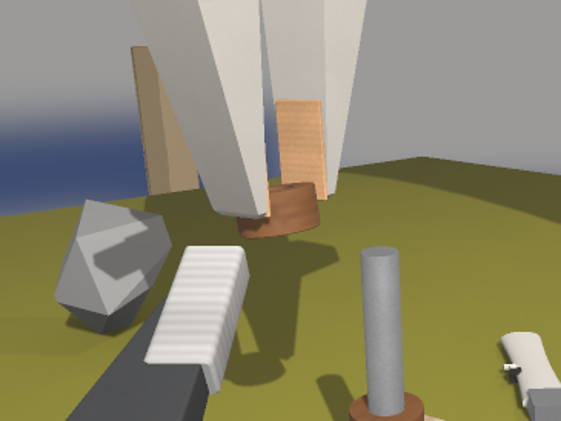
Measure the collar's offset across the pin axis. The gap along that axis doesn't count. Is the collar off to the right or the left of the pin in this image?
The left

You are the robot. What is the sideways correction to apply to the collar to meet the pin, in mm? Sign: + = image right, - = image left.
+26.0 mm

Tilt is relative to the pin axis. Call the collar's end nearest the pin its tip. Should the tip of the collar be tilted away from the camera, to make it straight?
Yes

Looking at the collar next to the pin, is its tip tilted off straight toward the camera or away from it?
Its tip is tilted off toward the camera.

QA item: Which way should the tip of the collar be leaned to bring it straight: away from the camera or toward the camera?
The tip should be leaned 4° away from the camera.

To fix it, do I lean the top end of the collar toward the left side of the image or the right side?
Right side
